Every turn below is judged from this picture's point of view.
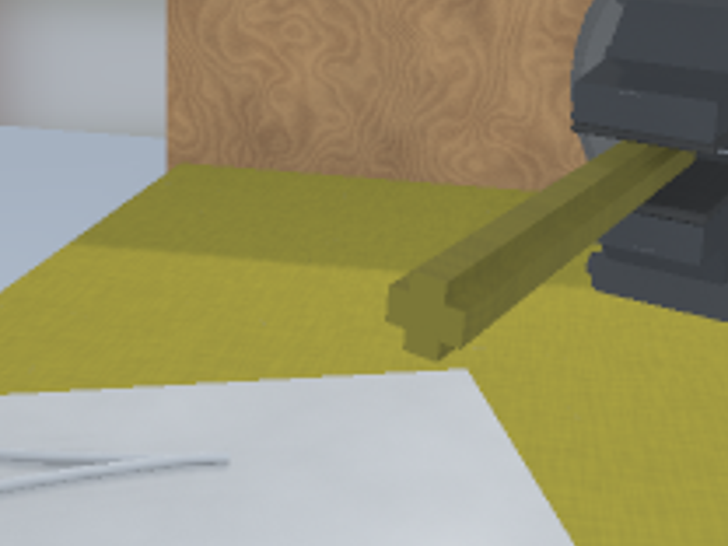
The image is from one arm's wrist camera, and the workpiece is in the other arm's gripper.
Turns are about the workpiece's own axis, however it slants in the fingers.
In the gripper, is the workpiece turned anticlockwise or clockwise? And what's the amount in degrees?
Clockwise, 5°
